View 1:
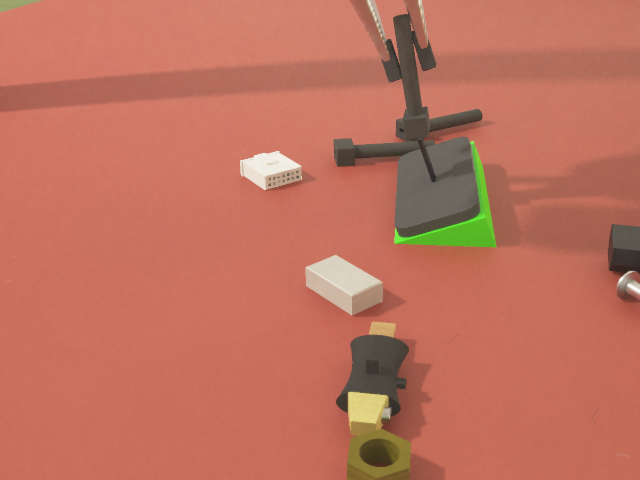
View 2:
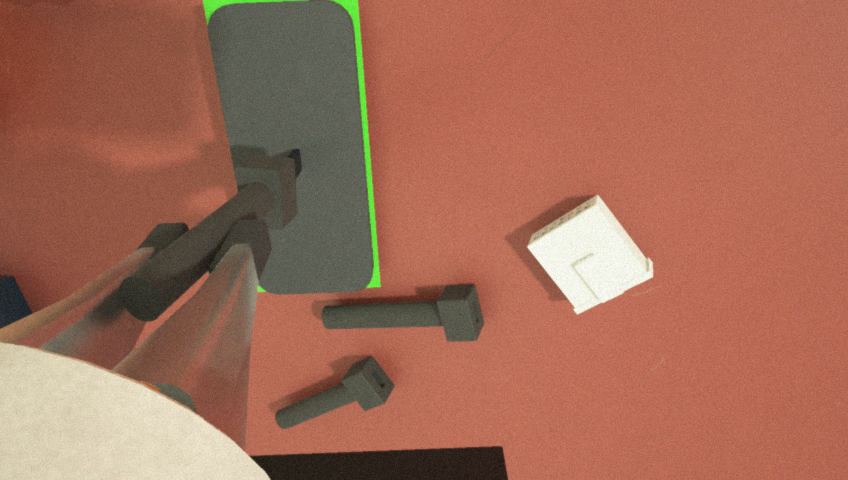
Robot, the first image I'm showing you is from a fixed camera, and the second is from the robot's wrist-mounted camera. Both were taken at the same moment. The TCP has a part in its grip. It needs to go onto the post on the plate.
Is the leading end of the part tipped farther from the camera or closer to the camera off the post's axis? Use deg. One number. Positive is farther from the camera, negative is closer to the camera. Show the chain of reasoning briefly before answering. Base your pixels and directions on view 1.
Leading end at (418, 132)
50 mm back along its center line: (403, 36)
If it were straight, that would be at (386, 40)
The difference has a component of 0.6 px closer to the camera
At about 0.48 px/mm, that's 0.6 / 0.48 = 1.2 mm
Its tail end leans asin(1.2 / 50) = 1° that way, so its leading end points farther from the camera
Answer: 1
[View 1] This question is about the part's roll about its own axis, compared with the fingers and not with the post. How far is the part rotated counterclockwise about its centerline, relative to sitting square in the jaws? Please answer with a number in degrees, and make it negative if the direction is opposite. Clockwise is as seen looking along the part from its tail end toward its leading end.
-5
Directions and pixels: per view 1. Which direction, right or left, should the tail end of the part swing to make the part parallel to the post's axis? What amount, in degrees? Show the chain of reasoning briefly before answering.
Leading end at (418, 132)
50 mm back along its center line: (403, 36)
If it were straight, that would be at (386, 40)
The difference has a component of 18.4 px right
At about 2.1 px/mm, that's 18.4 / 2.1 = 8.8 mm
Its tail end leans asin(8.8 / 50) = 10° that way, so its leading end points left
Answer: Left, 10 degrees
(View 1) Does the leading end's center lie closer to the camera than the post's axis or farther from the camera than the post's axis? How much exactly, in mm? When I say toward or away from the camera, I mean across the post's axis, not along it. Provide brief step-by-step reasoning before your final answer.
View 1: leading end at (418, 132), post at (419, 137)
View 2: leading end at (276, 185), post at (280, 185)
Let g be the gap along the axis, d the offset away from view 1's camera, and s the offset to the right in view 1
s ≈ 0.2 mm
In view 1 it looks 2.8 mm out along the axis: 0.94 g + 0.34 d = 2.8
In view 2 it looks -1.0 mm across the axis (right is positive): 0.7 d - 0.71 s = -1.0
Solving: g = 3.4 mm, d = -1.2 mm
Answer: Closer, 1.2 mm
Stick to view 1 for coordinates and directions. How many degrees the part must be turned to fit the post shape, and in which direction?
5° counterclockwise
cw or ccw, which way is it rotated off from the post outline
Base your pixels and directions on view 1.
cw
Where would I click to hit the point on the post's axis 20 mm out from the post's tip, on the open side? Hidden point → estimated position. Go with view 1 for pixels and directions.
(407, 102)
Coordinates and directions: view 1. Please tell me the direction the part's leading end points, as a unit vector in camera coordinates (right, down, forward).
[0.19, 0.87, 0.45]
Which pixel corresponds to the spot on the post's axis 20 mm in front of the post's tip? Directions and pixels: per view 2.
(262, 212)
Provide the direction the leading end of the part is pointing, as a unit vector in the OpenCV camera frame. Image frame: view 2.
[0.16, -0.43, 0.89]
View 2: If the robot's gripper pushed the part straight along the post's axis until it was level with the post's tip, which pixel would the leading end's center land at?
(278, 181)
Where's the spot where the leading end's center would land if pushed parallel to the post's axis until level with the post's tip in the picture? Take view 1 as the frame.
(420, 138)
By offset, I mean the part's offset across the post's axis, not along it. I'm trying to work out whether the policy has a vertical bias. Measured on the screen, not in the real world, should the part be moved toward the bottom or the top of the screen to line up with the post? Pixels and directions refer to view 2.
Bottom
